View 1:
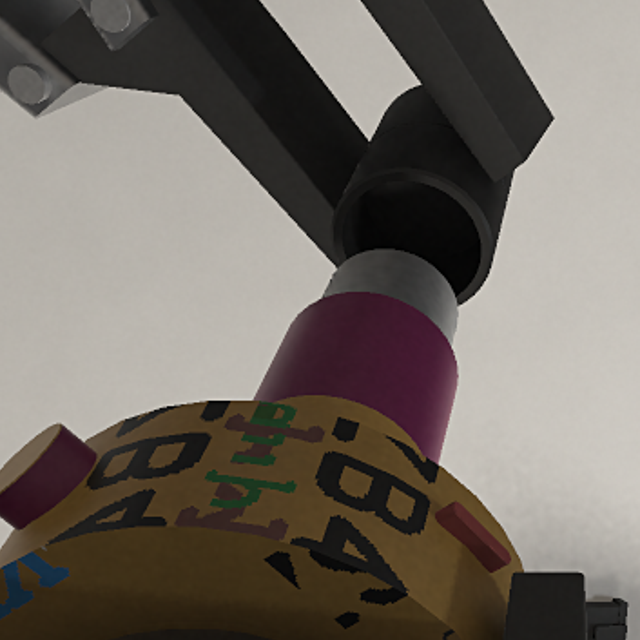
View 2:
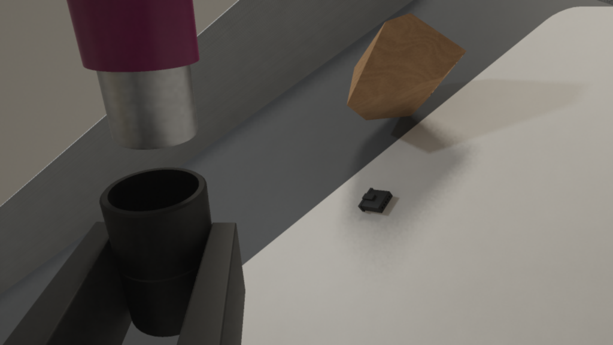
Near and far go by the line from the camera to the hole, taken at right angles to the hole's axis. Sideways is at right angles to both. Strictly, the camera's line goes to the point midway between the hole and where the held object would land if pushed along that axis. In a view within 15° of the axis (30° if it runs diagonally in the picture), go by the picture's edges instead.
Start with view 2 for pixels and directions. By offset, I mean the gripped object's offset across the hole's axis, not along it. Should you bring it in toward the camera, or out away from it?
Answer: In toward the camera
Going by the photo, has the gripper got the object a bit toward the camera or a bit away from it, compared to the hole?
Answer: A bit away from the camera, 0.7 mm.
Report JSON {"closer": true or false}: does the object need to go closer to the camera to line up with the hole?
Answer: {"closer": true}
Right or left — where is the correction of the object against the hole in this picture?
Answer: Left
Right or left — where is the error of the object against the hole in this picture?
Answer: Right
